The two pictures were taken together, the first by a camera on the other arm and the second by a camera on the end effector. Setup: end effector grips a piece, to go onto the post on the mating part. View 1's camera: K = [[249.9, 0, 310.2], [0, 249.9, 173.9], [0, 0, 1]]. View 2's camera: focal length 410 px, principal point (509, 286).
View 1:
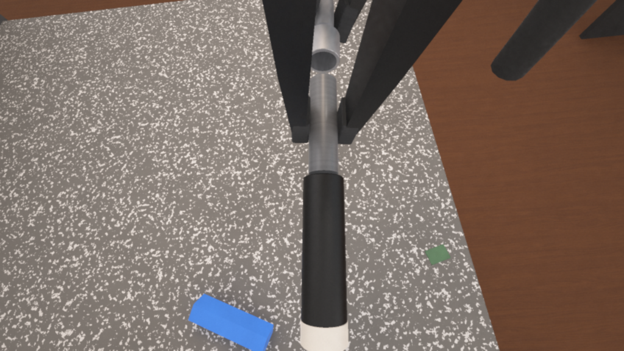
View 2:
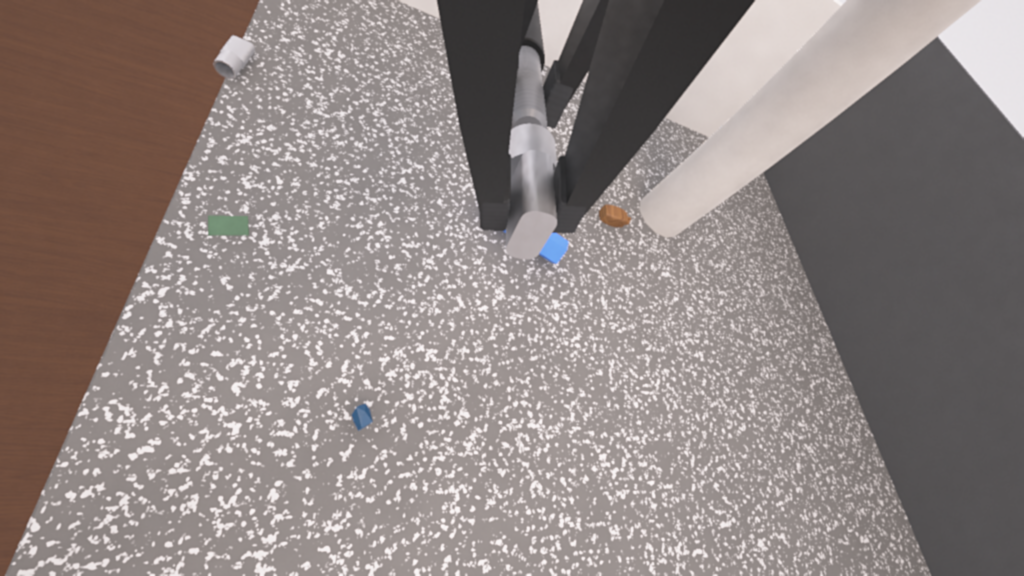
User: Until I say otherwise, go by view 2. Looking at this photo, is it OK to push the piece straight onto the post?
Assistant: Yes. It's lined up and straight, so slide it straight on.
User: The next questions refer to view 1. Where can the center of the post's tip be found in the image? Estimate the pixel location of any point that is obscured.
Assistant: (323, 79)
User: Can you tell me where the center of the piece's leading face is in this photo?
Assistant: (322, 61)
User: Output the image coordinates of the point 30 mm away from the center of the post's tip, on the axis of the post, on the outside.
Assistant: (322, 35)
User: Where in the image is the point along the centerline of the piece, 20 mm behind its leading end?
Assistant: (323, 34)
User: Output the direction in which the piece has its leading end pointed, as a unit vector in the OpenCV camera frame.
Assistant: [-0.02, 0.96, -0.27]
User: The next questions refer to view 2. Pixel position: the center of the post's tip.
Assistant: (527, 129)
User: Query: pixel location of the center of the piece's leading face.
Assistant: (528, 147)
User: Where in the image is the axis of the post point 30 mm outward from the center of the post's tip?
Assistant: (530, 178)
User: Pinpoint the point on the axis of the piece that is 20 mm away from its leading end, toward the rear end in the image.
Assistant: (529, 182)
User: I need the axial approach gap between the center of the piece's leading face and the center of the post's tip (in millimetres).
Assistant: 11.5
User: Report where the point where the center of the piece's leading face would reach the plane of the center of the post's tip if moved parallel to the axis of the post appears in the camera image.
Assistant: (527, 129)
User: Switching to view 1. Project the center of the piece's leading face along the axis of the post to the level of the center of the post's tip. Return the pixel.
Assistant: (322, 79)
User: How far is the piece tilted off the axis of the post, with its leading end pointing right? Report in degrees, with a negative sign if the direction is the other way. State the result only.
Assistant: -1
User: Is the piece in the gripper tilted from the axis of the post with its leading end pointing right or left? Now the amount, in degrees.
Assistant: 1° left
